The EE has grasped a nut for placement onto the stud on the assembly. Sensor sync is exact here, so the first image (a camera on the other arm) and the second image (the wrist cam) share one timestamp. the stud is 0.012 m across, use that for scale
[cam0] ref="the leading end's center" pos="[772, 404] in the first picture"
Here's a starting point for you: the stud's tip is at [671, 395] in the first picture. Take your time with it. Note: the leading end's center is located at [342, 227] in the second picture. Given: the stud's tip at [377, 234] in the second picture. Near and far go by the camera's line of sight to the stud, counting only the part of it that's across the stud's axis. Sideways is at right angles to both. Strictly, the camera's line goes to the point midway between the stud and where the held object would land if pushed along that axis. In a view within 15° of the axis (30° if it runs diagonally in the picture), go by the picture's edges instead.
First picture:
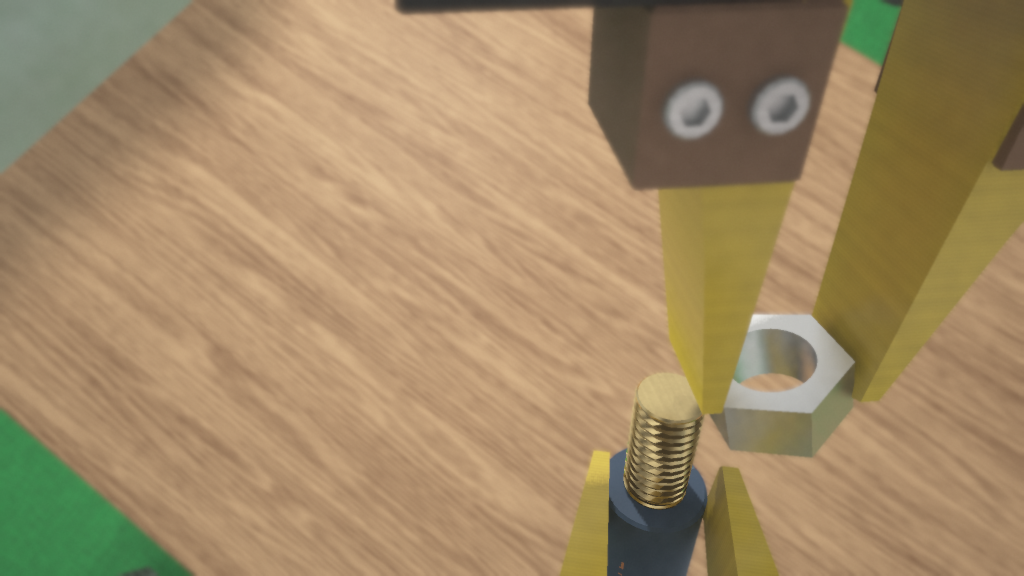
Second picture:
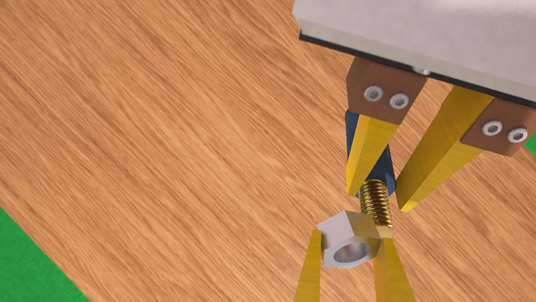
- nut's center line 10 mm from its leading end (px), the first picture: [769, 359]
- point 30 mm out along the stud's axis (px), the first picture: [700, 241]
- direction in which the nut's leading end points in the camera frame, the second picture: [-0.14, -0.67, 0.73]
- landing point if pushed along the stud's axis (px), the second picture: [342, 221]
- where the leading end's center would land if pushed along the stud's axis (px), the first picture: [768, 416]

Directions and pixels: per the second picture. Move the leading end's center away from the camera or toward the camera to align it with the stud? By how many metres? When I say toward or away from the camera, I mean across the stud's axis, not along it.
away, 0.0089 m

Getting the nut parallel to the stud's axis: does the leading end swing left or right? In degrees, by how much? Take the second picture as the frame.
right, 16°

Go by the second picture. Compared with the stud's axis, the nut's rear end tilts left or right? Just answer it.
right

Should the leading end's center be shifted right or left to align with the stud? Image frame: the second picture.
right

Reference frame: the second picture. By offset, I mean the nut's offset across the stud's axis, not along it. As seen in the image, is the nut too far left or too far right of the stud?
Too far left
